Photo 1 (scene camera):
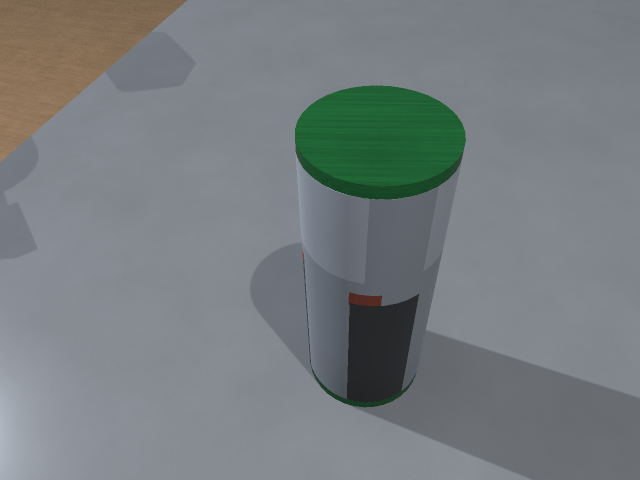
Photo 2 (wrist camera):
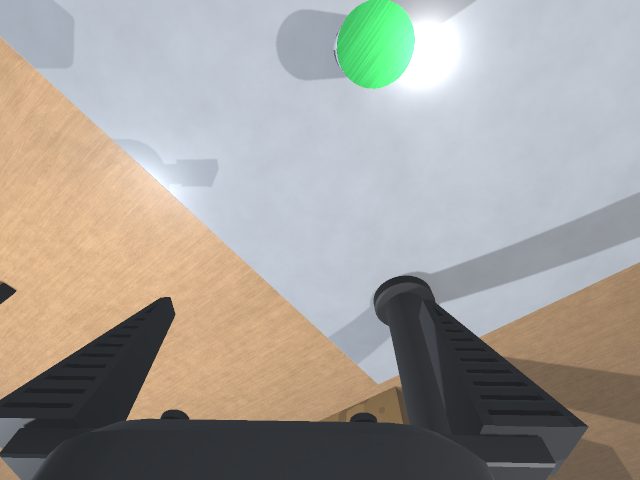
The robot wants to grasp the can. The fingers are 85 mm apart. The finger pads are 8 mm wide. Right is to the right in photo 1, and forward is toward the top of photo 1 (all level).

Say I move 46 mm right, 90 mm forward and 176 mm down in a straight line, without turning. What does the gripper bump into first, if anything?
Nothing
